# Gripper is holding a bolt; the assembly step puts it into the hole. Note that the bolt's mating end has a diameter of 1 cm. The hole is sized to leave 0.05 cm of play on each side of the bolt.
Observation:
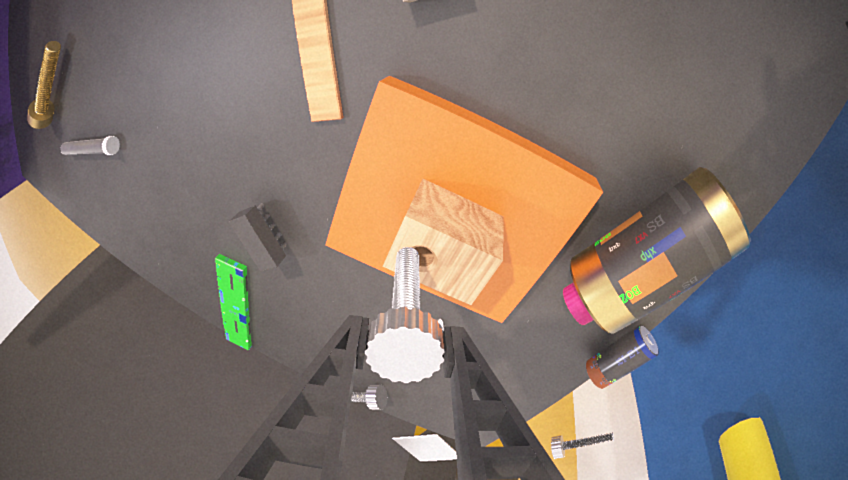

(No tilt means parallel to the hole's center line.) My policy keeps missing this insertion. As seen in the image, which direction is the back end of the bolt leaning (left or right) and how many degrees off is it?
Right, 9 degrees

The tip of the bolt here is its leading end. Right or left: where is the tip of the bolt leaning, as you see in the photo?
left

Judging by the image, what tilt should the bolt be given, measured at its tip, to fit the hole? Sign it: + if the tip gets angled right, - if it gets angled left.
9°

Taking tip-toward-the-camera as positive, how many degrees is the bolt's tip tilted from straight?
-10 degrees

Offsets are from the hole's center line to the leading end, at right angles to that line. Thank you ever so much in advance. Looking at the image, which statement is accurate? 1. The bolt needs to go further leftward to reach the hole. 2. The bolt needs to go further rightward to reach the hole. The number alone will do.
2
